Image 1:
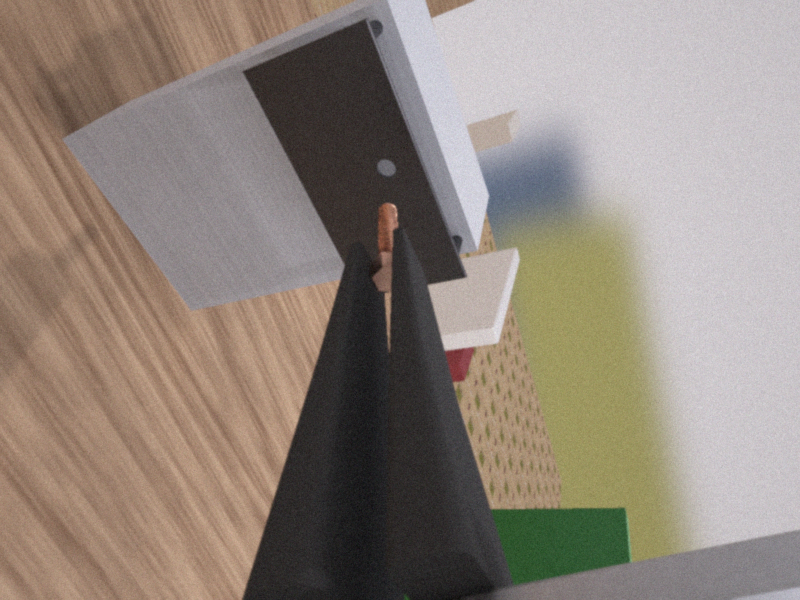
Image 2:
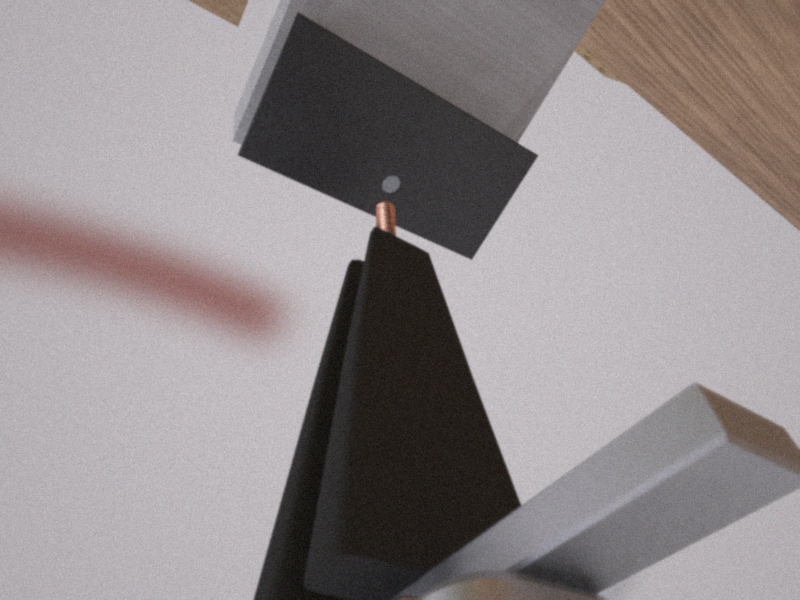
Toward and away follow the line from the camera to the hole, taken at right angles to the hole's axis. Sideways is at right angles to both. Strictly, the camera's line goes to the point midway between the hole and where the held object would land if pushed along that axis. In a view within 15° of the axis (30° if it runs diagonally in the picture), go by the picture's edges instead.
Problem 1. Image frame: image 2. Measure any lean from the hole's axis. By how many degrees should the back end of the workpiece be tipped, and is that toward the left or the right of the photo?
11.8°, toward the right.

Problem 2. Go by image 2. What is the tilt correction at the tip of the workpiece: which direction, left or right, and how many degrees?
Left, 11.8°

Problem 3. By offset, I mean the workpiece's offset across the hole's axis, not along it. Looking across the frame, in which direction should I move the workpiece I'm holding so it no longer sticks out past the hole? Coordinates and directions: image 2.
To the right.

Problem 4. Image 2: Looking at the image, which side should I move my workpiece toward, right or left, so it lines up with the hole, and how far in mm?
Right, 7 mm

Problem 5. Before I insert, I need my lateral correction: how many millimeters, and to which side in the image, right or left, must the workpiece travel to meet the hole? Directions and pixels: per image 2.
7 mm, right

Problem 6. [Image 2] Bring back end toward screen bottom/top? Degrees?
Toward screen top, 8.5°

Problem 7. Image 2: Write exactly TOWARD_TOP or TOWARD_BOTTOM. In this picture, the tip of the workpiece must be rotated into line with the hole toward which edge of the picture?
TOWARD_BOTTOM
